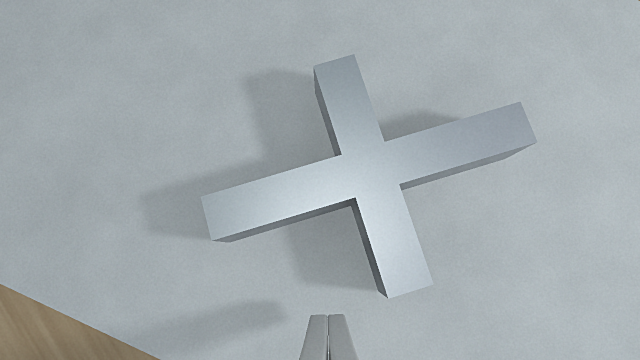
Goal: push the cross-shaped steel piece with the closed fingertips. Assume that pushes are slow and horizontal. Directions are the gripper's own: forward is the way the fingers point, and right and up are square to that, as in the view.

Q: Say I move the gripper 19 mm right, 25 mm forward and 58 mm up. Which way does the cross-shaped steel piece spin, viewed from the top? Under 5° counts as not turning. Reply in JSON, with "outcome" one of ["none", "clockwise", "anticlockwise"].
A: {"outcome": "none"}

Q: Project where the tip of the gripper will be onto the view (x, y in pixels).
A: (366, 167)

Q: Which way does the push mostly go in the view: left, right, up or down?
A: up

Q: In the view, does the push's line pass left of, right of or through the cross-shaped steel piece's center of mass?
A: Through it
